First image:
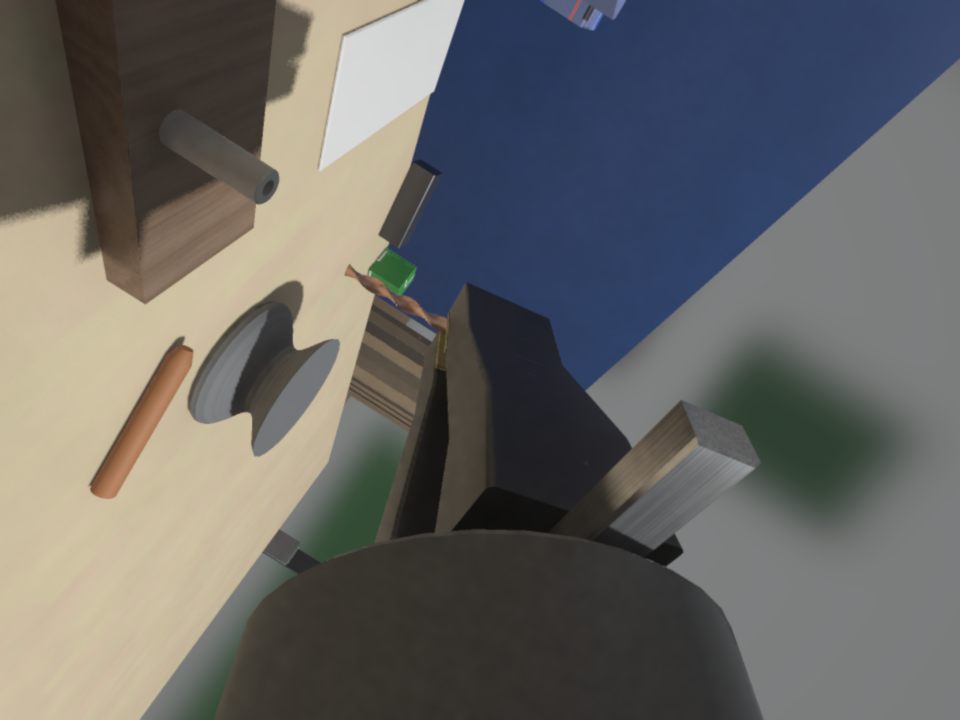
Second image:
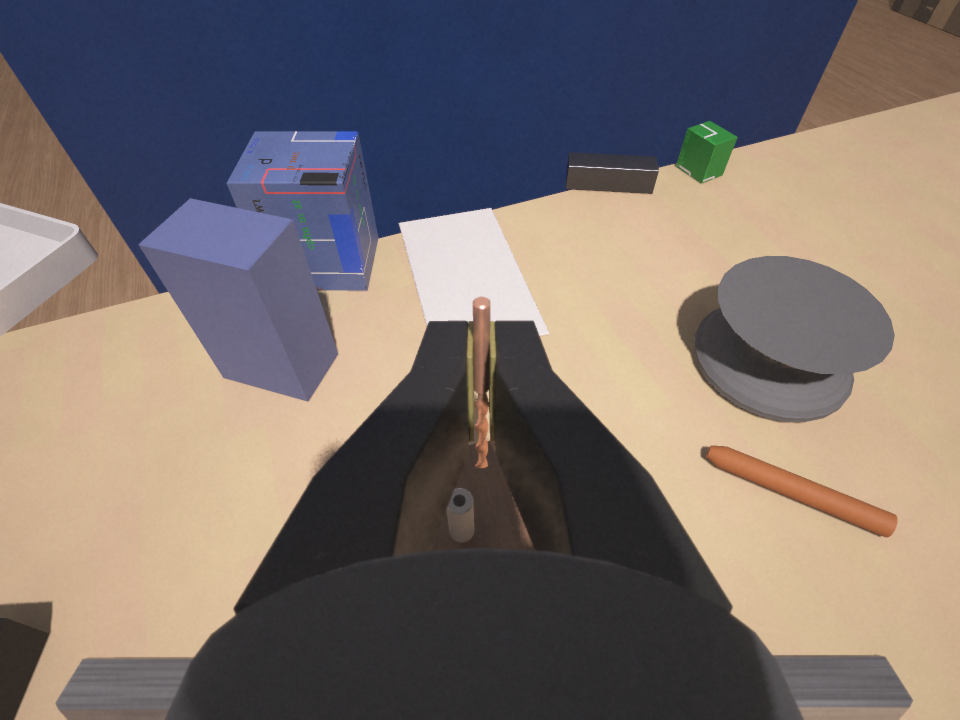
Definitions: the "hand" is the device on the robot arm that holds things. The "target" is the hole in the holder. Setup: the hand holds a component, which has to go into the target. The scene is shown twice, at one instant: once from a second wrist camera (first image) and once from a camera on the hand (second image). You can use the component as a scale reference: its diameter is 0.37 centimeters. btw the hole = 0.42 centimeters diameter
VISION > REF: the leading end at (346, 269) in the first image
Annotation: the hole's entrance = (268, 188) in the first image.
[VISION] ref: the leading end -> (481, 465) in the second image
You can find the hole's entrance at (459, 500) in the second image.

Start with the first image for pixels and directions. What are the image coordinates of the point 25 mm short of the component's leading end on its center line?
(437, 322)
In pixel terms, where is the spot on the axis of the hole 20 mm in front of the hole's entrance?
(341, 234)
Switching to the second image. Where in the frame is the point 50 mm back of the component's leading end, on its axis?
(481, 340)
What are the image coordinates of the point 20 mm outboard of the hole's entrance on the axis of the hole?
(457, 472)
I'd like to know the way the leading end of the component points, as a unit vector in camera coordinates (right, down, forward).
[0.00, 0.69, 0.72]
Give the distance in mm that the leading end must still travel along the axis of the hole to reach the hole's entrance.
24 mm
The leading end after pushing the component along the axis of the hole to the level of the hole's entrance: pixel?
(481, 501)
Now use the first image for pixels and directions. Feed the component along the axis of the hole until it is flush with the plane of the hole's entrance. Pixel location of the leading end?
(260, 214)
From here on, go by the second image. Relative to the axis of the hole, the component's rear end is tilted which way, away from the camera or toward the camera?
away
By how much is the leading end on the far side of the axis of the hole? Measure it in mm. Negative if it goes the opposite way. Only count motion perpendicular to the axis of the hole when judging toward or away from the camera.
-1
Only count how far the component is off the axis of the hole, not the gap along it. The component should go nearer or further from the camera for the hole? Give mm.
Further, 1 mm.
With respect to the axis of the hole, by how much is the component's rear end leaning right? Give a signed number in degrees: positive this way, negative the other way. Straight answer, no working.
0.5
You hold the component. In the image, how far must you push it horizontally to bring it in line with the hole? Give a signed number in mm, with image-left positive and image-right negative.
+7 mm
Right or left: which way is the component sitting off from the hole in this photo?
right
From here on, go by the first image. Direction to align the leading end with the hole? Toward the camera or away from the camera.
toward
